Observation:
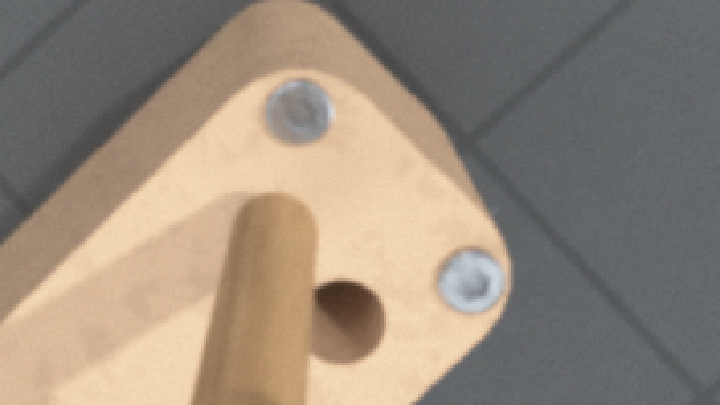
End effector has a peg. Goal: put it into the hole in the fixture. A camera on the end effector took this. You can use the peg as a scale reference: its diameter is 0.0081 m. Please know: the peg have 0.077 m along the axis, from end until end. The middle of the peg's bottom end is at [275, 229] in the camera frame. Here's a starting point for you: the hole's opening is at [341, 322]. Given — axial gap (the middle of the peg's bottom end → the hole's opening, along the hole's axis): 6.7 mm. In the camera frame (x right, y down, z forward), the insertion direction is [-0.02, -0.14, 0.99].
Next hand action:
Swing the peg's rear end 5° right, pivoting on its tip. Move the peg 5.0 mm right and 13.0 mm to the far side. Then slide it straight in.
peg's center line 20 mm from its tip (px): [262, 312]
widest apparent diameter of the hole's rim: 90 px
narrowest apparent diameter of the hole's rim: 86 px
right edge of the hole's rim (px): [386, 315]
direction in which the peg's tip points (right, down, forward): [0.07, -0.13, 0.99]
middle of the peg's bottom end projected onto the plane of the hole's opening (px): [273, 206]
